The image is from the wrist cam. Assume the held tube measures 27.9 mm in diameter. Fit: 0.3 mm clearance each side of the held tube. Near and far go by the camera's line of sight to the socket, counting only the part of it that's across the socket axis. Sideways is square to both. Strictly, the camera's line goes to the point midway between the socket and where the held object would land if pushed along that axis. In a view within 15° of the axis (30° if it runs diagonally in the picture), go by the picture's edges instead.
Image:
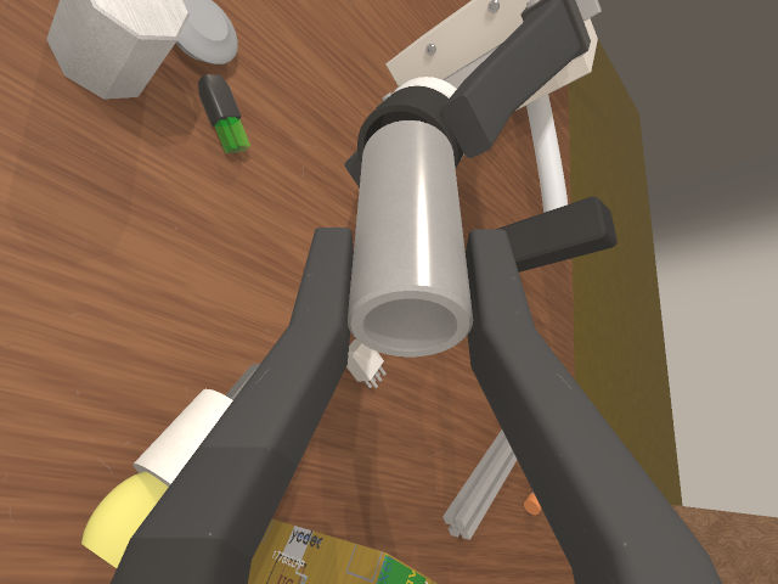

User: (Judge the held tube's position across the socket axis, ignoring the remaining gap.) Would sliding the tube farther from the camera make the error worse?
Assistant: No
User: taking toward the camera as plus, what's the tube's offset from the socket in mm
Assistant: +3 mm
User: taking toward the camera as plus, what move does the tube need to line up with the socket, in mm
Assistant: -3 mm
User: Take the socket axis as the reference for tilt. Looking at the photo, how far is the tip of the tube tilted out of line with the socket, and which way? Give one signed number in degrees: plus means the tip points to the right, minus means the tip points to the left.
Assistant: -22°
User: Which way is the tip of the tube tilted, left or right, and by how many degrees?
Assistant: Left, 22 degrees
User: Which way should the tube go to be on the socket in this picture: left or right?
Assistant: left
